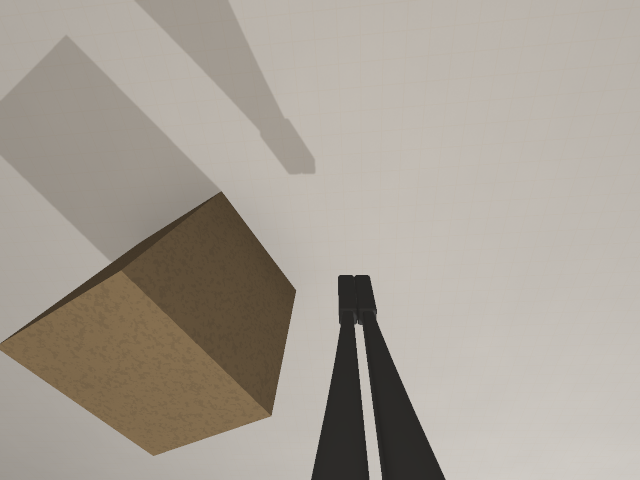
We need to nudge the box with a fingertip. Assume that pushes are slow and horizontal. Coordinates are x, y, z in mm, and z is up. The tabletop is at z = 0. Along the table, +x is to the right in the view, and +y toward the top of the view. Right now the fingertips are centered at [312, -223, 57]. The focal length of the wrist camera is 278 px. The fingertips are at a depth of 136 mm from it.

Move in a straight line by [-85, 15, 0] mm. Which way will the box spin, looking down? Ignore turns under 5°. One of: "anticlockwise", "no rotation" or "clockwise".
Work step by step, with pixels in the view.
The push goes from [353, 282] to [176, 250].
In the view, it goes mostly left.
The center of mass is at [190, 310]. Projected to the push's height, it's at [182, 322].
The push's line passes above the center of mass.
Pushing left, above the center of mass, turns it counterclockwise.
Answer: anticlockwise
